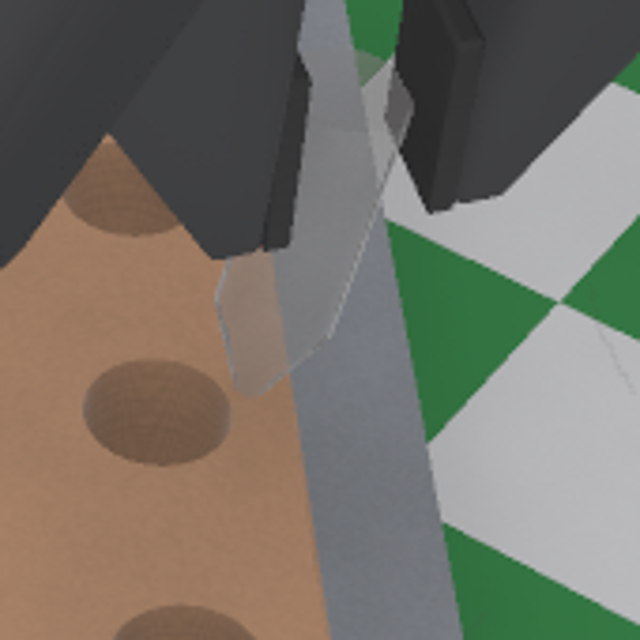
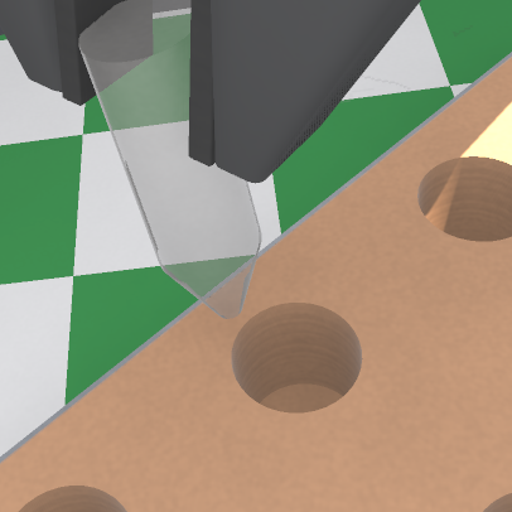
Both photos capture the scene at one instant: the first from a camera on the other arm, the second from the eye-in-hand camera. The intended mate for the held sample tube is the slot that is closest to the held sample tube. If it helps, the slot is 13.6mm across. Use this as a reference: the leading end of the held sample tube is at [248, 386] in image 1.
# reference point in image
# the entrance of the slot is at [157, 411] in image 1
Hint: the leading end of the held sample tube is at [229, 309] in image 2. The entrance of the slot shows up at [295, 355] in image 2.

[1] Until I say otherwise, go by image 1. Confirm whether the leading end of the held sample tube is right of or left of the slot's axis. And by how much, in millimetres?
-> 8 mm right
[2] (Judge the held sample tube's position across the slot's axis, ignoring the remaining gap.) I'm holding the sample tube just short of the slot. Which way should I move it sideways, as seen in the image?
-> Left.
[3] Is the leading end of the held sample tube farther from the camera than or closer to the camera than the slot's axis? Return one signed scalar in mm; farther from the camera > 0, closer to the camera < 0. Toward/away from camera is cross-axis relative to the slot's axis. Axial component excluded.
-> 3
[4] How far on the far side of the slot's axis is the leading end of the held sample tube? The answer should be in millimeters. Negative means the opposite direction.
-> 3
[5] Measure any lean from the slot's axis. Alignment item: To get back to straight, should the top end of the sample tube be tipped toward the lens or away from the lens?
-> The top end should be tipped 2.0° toward the lens.
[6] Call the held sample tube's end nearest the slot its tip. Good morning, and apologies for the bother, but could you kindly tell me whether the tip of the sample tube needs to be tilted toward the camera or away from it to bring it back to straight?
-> Away
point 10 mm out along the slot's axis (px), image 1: [165, 334]
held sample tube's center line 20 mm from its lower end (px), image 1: [303, 228]
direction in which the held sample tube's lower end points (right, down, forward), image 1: [-0.11, 0.69, 0.71]
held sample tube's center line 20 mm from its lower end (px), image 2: [185, 169]
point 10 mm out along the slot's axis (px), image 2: [289, 296]
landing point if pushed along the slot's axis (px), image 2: [231, 318]
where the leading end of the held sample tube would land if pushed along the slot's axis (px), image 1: [247, 399]
